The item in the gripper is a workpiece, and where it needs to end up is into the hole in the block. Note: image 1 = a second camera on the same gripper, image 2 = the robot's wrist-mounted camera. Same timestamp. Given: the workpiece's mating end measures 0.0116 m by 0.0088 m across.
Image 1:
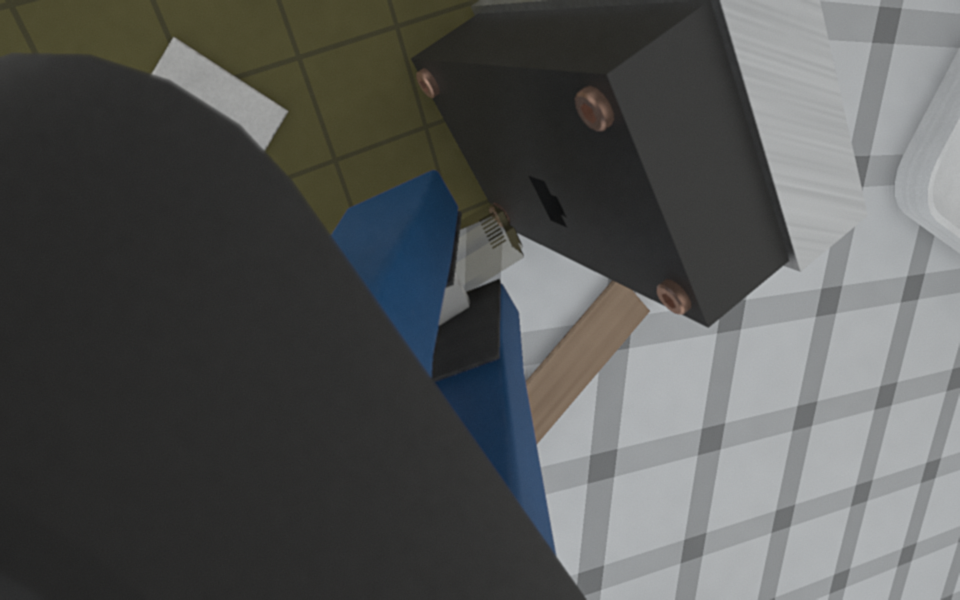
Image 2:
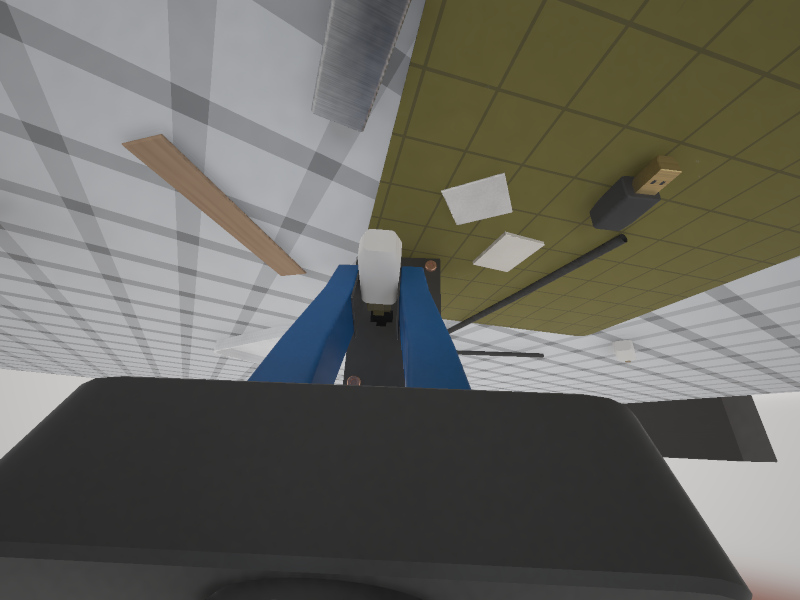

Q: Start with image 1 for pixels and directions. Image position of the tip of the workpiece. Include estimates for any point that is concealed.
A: [508, 229]
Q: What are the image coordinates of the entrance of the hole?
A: [547, 201]
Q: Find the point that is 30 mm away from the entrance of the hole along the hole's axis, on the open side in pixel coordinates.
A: [432, 287]
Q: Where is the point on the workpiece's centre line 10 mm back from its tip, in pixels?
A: [467, 254]
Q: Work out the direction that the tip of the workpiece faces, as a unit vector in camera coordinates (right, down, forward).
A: [0.84, -0.52, 0.15]
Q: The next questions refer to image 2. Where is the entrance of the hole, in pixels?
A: [381, 316]
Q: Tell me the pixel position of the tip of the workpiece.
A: [379, 305]
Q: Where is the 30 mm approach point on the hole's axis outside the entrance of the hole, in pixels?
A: [378, 292]
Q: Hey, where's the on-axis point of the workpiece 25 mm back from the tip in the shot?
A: [379, 280]
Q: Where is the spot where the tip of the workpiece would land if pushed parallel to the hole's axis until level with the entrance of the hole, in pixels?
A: [380, 313]
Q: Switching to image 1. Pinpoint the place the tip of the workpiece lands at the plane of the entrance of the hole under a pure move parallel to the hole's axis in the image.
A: [544, 202]
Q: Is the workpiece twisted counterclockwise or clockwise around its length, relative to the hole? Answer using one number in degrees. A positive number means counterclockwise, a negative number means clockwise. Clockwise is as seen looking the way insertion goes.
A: -1
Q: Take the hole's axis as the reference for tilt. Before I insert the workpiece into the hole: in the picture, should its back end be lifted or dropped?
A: Dropped
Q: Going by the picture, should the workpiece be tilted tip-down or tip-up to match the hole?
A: tip-up
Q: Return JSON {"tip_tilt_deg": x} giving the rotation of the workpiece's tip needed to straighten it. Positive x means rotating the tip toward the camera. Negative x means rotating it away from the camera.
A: {"tip_tilt_deg": -2}
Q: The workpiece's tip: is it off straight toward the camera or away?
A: Toward, by 2°.
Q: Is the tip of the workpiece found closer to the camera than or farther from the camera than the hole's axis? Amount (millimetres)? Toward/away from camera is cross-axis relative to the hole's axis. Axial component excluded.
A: 1.9 mm farther
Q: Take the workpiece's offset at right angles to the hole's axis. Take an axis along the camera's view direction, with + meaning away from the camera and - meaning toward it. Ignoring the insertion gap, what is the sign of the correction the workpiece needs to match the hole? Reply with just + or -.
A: -
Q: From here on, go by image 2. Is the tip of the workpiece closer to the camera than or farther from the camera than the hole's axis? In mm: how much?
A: 1.9 mm farther
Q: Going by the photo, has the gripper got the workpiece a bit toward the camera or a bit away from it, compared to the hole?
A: A bit away from the camera, 1.9 mm.
